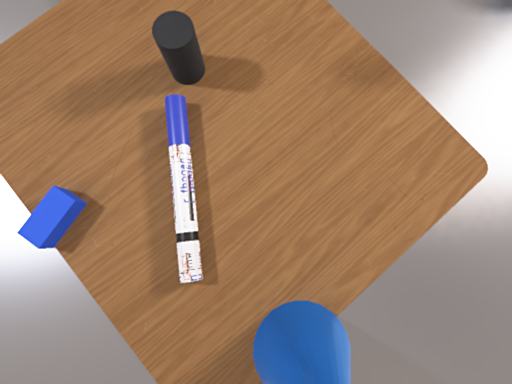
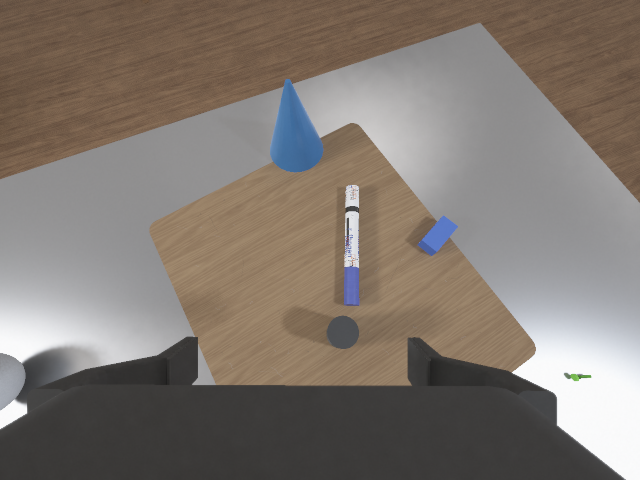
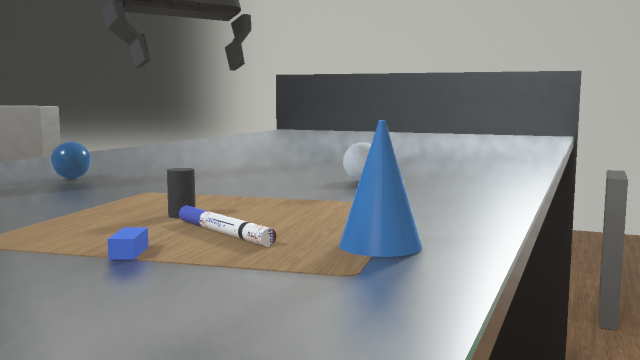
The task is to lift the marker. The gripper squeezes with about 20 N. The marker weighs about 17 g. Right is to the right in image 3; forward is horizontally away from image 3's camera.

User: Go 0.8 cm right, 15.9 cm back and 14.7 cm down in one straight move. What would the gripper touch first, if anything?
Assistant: The marker
